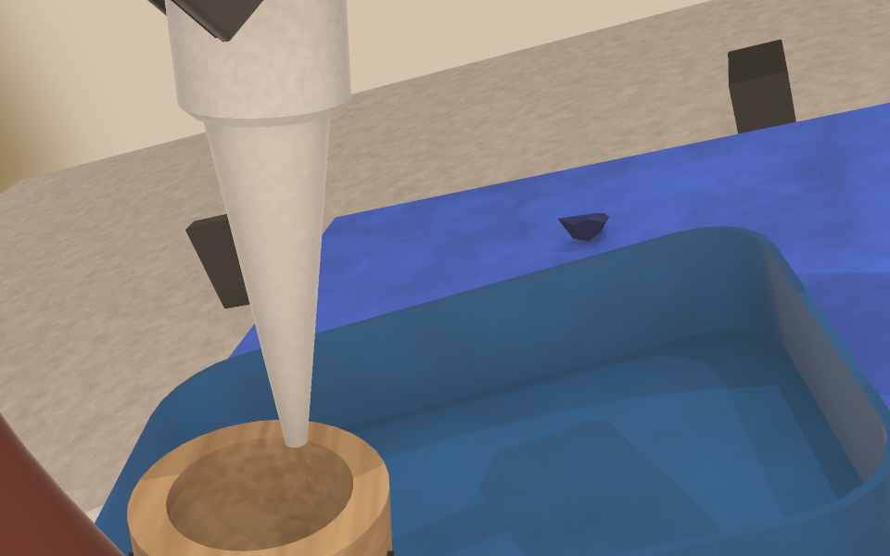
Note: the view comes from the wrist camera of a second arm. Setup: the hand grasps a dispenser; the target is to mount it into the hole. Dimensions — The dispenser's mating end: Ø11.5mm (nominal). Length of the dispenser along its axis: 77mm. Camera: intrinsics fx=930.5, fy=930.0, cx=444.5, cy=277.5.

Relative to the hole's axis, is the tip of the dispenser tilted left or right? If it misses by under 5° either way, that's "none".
none
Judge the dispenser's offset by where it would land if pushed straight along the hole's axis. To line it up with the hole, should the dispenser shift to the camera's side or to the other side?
the camera's side
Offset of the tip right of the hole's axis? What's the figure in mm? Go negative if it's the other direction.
4.0
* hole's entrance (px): (261, 489)
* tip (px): (296, 441)
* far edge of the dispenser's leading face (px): (295, 435)
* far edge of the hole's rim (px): (257, 439)
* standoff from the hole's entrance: 3.0 mm
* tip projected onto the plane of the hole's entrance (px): (298, 464)
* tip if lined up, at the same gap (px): (258, 465)
